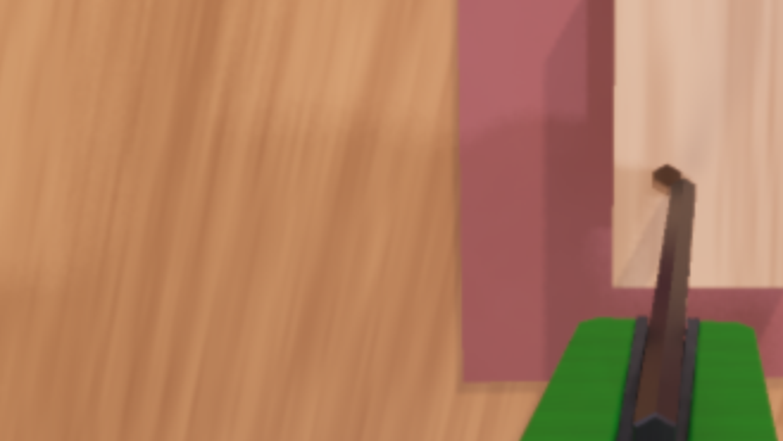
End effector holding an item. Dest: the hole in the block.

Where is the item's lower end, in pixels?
x=683, y=190
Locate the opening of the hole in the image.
x=666, y=179
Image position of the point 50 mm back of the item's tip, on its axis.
x=664, y=354
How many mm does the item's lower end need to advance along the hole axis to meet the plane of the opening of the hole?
3 mm
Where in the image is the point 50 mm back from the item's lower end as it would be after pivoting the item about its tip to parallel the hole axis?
x=664, y=354
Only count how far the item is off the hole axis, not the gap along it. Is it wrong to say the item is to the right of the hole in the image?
No
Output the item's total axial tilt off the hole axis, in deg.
0°
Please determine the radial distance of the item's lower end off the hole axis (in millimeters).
2 mm
